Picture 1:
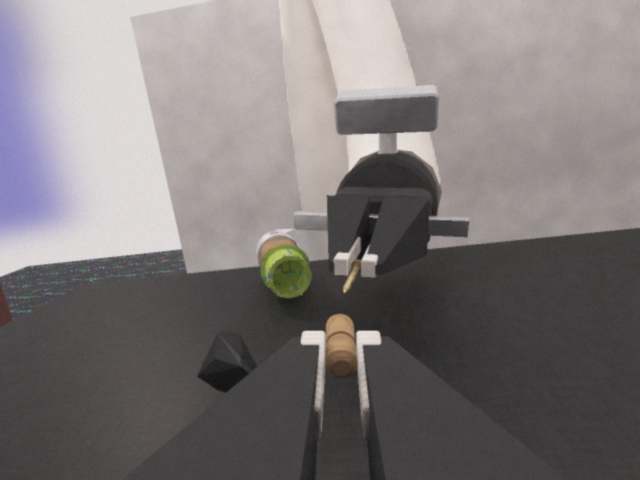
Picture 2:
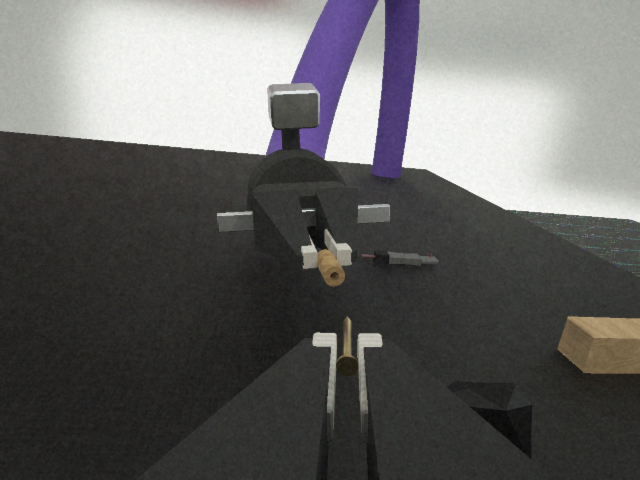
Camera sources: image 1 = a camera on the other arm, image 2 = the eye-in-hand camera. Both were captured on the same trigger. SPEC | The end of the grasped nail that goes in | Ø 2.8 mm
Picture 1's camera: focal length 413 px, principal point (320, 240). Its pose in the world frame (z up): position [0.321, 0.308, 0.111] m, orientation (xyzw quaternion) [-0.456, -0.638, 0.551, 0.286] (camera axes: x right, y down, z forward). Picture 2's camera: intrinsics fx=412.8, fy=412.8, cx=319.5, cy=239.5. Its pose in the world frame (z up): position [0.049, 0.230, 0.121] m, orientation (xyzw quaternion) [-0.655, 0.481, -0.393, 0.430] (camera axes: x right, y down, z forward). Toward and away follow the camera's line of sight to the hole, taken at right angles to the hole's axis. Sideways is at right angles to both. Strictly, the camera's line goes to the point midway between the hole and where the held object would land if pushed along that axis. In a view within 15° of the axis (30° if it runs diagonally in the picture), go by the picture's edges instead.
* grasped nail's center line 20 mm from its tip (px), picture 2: (347, 346)
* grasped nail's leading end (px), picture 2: (347, 316)
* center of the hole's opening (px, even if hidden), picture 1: (339, 326)
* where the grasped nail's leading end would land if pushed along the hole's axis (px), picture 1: (347, 331)
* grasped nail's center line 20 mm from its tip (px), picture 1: (353, 274)
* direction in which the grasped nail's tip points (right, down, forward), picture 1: [-0.26, 0.30, -0.92]
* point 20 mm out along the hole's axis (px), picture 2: (345, 296)

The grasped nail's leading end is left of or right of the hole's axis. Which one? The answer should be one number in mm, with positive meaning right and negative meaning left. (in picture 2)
-3

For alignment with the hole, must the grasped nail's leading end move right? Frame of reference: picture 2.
yes

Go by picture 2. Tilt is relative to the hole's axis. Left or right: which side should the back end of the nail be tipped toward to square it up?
Right

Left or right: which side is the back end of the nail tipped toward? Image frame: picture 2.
Left
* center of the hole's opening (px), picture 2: (334, 276)
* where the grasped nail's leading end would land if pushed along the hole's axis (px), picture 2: (328, 280)
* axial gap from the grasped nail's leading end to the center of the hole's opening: 32 mm
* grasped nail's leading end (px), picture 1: (344, 293)
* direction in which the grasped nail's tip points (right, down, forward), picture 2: [0.06, -0.27, 0.96]
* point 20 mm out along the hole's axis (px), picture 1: (338, 301)

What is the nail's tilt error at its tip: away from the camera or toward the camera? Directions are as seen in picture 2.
The tip is off by 8° away from the camera.

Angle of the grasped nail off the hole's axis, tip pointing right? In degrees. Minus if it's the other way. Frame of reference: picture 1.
-14

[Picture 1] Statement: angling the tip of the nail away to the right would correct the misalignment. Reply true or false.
true
